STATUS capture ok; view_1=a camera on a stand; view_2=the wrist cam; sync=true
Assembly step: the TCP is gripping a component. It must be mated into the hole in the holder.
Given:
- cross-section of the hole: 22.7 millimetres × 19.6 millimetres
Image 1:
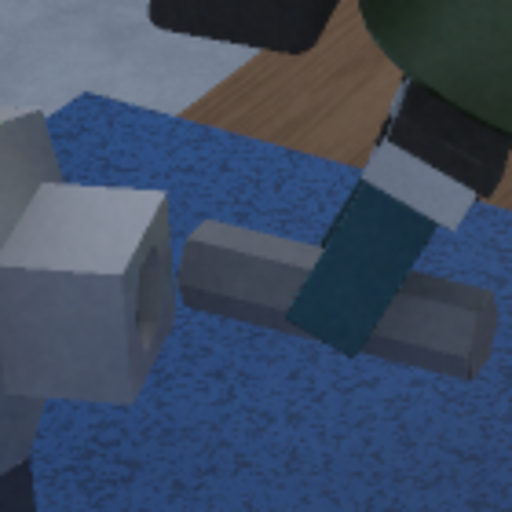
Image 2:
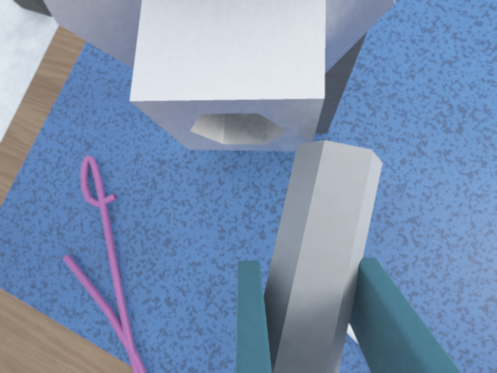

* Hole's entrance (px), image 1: (149,296)
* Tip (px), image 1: (194,262)
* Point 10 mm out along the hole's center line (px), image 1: (195,300)
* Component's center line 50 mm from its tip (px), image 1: (407,317)
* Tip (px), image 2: (339,152)
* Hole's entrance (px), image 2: (237,131)
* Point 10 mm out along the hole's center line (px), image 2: (235,174)
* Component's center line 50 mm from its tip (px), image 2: (292,370)
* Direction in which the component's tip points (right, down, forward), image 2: [0.23, -0.97, 0.05]
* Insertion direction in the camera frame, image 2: [0.05, -0.99, 0.15]
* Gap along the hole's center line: 3 mm
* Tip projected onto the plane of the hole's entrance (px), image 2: (339,139)
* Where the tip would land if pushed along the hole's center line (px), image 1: (180,261)
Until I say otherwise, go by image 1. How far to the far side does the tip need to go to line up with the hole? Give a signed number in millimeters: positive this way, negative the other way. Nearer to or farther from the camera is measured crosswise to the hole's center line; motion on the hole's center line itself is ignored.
-22
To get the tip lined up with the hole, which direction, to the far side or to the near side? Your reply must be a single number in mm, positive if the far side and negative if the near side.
-22
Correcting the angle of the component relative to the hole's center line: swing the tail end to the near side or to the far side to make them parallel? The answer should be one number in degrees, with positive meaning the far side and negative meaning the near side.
7
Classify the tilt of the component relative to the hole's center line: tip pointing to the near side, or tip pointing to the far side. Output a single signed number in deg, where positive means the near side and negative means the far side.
-7
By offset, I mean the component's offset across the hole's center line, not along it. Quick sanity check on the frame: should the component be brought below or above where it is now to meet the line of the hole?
Below
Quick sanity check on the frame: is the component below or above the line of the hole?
Above
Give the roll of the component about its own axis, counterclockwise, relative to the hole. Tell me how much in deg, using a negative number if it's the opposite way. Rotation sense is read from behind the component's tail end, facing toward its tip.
-3
